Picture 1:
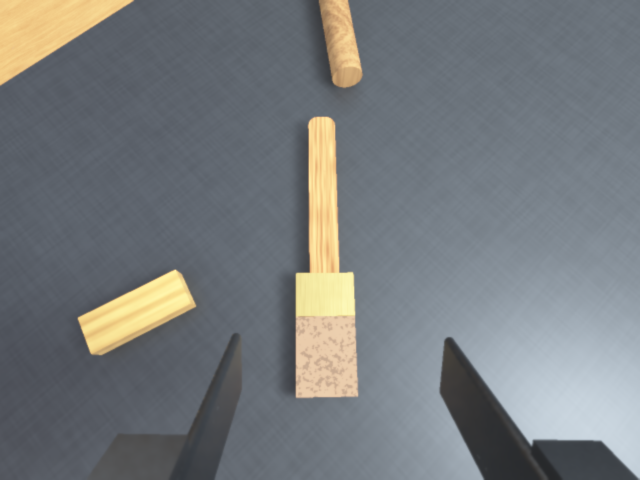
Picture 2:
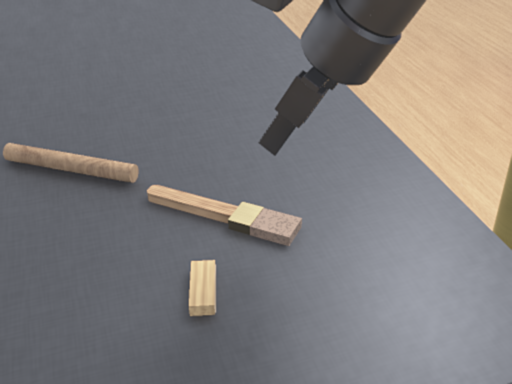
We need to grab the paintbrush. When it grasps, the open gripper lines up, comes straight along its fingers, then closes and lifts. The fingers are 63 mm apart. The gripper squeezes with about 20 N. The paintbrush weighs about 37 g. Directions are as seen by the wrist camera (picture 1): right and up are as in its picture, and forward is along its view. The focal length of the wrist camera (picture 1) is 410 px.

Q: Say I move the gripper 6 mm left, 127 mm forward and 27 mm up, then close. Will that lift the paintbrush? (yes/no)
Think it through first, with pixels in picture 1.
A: Open fingertips: [271, 258] and [372, 260]
Their height above the table: 10 mm
Way in: clear.
The fingers overlap it by 9 mm from their tips.
Width at the pads: 34 mm
Once gripped, the pads press on it head-on.
Weight: about 37 g
Center of mass: [324, 265]
The pads can hold that.
Answer: yes

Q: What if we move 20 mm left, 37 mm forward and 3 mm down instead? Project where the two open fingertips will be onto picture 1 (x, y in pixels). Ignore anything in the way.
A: [209, 342] and [364, 345]

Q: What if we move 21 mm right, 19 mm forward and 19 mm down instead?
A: [311, 399] and [484, 401]
